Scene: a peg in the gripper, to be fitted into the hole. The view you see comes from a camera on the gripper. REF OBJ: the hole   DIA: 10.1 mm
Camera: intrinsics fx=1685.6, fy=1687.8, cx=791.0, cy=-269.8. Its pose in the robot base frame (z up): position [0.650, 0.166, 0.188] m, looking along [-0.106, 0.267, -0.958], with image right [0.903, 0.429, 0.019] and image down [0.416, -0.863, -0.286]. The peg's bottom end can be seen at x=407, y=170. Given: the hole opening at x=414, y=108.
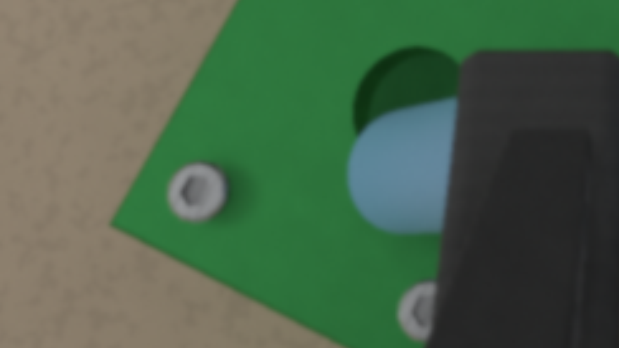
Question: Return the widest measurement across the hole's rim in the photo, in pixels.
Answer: 128 px
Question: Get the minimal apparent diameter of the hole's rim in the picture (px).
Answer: 119 px
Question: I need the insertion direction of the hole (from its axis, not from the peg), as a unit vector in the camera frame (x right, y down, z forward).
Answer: [-0.02, 0.29, 0.96]
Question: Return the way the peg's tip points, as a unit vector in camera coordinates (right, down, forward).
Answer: [-0.53, 0.26, 0.81]
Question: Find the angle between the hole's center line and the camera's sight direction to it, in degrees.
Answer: 12 degrees
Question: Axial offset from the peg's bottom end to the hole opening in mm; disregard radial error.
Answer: Can't tell exactly from nearly end-on: about 0 to 8 mm. A side view would help.
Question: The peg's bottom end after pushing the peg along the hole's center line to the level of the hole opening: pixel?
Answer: x=414, y=172
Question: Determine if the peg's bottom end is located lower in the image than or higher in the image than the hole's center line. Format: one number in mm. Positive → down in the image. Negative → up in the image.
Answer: +5
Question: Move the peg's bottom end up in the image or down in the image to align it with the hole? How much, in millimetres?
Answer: up, 5 mm
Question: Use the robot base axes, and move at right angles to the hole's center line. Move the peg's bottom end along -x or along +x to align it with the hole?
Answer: -x
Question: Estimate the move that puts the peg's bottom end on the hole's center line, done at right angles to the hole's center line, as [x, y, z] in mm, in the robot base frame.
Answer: [-2.5, 4.4, 0.0]
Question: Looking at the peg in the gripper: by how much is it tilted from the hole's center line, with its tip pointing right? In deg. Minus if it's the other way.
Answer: -31
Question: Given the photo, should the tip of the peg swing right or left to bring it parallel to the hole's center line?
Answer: right
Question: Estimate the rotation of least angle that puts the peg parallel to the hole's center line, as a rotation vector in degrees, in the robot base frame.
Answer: [14, -27, 0]
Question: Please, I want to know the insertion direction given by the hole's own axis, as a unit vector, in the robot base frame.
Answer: [0.00, 0.00, -1.00]
